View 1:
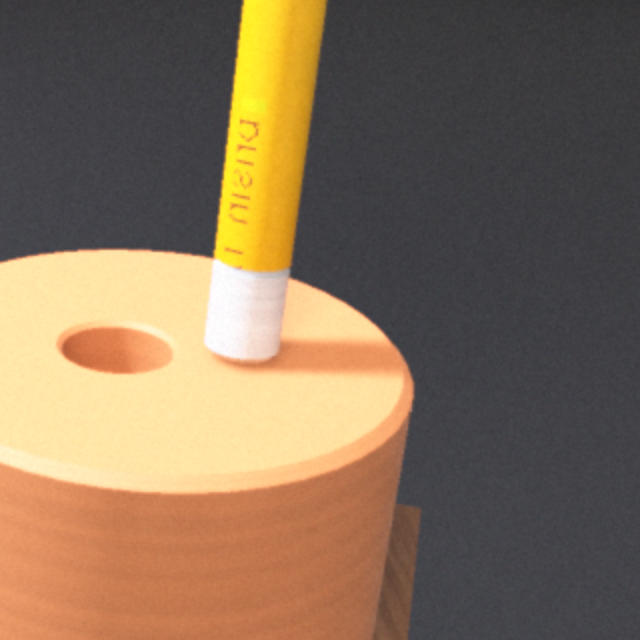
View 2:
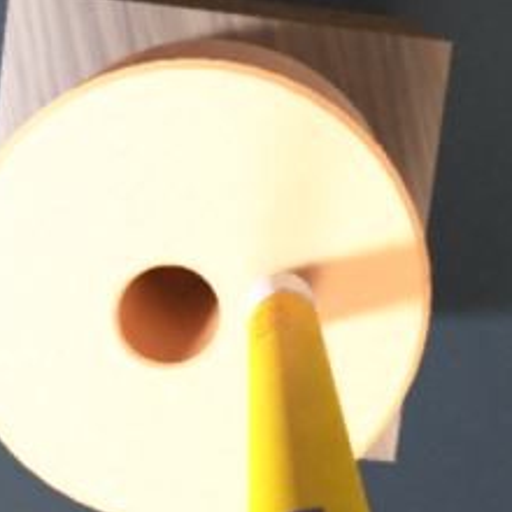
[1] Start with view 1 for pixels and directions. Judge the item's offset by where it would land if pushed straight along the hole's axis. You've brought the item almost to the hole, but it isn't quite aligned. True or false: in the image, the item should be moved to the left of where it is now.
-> True
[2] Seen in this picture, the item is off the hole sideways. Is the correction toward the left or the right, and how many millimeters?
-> Toward the left, 17 mm
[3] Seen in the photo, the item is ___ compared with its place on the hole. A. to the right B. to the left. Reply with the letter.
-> A
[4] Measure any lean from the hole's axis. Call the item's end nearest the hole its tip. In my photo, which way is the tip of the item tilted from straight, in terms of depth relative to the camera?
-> Toward the camera
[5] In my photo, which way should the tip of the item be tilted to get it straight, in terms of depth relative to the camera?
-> Away from the camera
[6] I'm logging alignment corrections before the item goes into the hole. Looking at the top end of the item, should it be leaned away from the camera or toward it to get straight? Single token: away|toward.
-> toward
